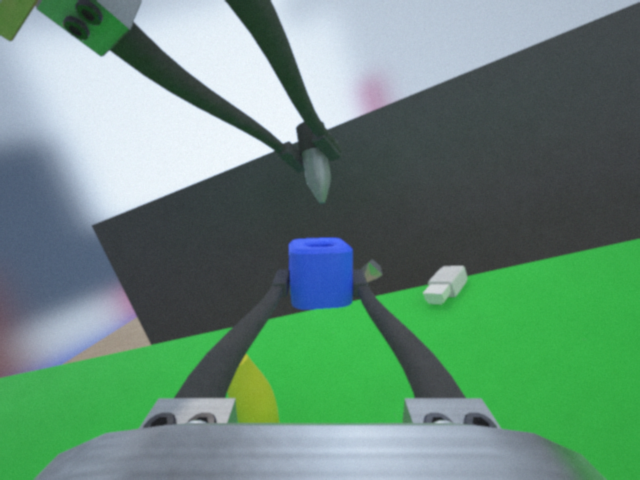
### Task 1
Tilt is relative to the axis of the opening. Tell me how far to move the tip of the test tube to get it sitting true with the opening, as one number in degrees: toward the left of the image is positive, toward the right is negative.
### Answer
8°
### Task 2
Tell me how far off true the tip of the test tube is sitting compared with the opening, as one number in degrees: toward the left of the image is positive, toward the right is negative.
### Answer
-8°
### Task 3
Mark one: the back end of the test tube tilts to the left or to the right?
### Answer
left
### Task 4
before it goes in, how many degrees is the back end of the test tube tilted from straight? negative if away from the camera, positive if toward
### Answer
-14°
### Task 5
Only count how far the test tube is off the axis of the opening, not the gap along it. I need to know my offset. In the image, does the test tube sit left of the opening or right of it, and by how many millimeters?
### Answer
Right of it, 1.1 mm
